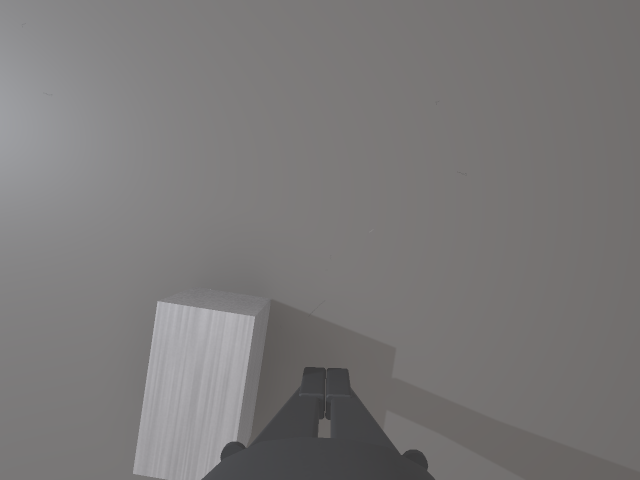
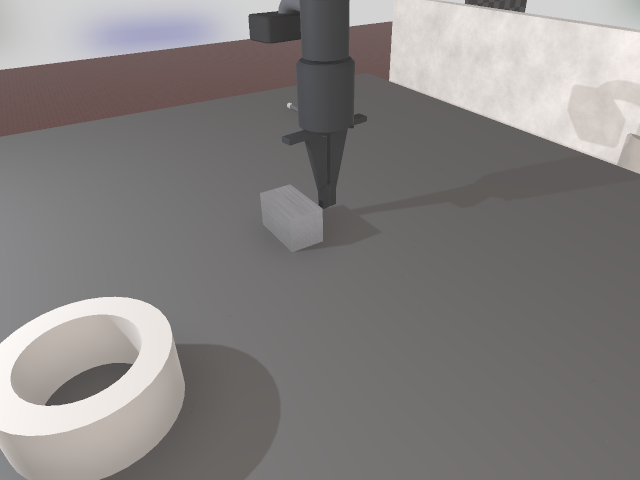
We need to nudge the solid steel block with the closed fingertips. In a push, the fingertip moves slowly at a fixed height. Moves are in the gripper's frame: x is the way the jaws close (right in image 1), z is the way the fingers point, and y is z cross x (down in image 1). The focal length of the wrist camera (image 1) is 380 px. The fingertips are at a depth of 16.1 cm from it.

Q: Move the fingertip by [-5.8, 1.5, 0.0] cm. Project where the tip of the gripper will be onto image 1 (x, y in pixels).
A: [190, 406]

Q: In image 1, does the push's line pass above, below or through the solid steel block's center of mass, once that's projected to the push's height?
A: Below it

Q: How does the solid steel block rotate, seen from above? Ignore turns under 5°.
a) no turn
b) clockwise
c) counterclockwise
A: b

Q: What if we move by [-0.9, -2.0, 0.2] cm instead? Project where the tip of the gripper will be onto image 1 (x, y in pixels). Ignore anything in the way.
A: [306, 329]
